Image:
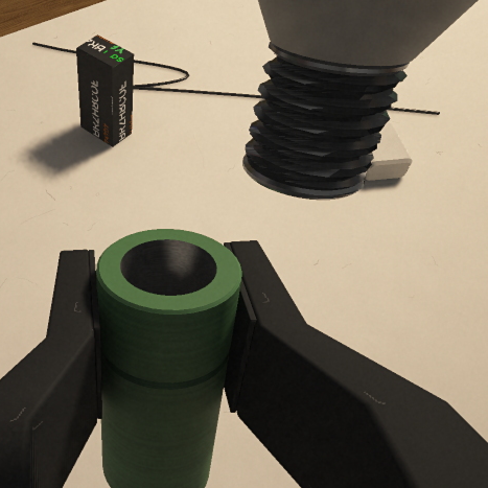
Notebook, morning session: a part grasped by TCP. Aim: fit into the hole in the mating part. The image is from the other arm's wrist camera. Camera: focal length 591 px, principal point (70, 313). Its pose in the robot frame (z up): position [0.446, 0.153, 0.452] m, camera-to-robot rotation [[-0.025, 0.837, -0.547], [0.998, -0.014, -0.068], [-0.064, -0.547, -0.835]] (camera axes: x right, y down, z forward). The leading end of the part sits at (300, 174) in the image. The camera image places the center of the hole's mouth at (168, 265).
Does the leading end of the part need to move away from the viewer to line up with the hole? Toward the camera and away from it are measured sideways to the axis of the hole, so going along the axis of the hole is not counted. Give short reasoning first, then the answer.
Leading end at (300, 174), hole at (168, 265)
Gap along the axis ≈ 20.3 mm
Pushed straight in, it lands at (267, 327)
Its miss has a component of 49.1 px toward the viewer
Scale that way ≈ 4.72 px/mm
Offset = 49.1 / 4.72 = 10.4 mm
Final answer: yes
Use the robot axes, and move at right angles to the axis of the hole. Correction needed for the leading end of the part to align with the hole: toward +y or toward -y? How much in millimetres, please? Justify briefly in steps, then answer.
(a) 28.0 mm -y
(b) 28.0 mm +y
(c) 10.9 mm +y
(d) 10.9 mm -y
Move to the right ≈ -13.5 mm, along [0.21, 0.98, 0.06]
Move away from the viewer ≈ 10.4 mm, along [-0.94, 0.22, -0.28]
y: -13.5 × 0.98 + 10.4 × 0.22 = -10.9 mm
Final answer: d
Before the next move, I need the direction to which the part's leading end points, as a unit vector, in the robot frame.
[0.32, -0.10, -0.94]
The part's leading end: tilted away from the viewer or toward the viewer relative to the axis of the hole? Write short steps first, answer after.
Leading end at (300, 174)
10 mm back along its center line: (332, 69)
If it were straight, that would be at (322, 70)
The difference has a component of 2.2 px away from the viewer
At about 3.84 px/mm, that's 2.2 / 3.84 = 0.6 mm
Its rear end leans asin(0.6 / 10) = 3° that way, so its leading end points toward the viewer
Final answer: toward
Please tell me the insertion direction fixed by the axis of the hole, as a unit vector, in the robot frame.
[0.28, 0.00, -0.96]
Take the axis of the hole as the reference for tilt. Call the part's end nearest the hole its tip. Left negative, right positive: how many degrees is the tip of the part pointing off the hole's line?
-5°
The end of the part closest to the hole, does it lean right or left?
It leans left.
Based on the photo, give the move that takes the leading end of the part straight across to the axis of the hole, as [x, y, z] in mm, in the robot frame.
[-12.5, -10.9, -3.7]
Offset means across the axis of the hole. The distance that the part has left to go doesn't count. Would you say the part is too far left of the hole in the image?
No
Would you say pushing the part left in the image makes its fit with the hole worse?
No
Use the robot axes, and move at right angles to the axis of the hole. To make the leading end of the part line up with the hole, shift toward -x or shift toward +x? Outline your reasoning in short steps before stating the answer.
Move to the right ≈ -13.5 mm, along [0.21, 0.98, 0.06]
Move away from the viewer ≈ 10.4 mm, along [-0.94, 0.22, -0.28]
x: -13.5 × 0.21 + 10.4 × -0.94 = -12.6 mm
Final answer: -x
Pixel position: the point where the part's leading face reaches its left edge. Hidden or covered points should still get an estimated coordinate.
(241, 165)
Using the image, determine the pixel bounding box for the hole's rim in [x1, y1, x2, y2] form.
[120, 239, 216, 295]
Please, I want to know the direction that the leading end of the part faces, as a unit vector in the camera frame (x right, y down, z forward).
[-0.04, 0.78, 0.62]
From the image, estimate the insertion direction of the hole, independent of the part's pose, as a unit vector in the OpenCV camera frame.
[0.05, 0.76, 0.64]
